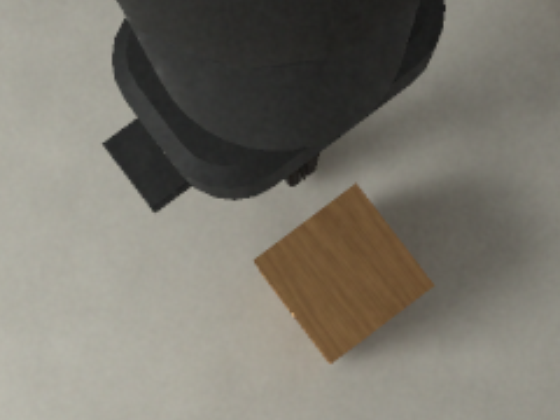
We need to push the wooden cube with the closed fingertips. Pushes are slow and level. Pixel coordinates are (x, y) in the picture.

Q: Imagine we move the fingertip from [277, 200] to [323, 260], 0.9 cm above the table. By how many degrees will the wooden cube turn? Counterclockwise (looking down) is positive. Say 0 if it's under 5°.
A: 0

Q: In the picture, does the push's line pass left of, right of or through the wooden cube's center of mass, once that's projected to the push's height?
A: Through it

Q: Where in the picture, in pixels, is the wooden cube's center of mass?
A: [341, 279]
